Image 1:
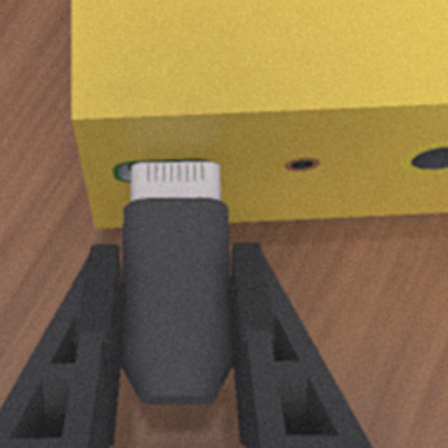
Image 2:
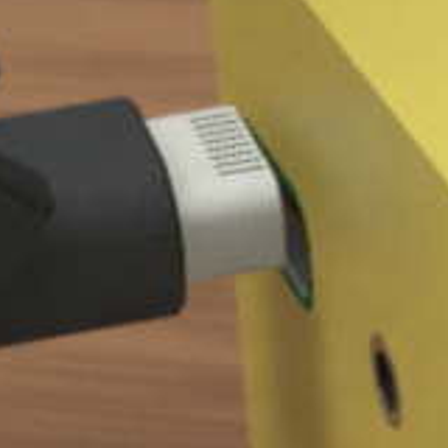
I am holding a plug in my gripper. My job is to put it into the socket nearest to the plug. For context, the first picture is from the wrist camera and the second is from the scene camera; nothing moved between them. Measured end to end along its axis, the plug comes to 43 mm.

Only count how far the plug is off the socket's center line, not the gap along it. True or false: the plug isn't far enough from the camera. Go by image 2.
True
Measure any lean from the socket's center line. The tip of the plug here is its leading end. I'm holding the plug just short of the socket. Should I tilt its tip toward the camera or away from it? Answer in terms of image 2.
Away from the camera.
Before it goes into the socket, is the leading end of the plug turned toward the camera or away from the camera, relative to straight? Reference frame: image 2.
toward
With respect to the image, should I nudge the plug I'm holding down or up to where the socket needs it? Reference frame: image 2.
down
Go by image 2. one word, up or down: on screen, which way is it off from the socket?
up
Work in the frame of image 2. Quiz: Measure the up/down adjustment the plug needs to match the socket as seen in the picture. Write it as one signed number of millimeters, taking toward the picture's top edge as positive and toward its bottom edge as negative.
-2 mm
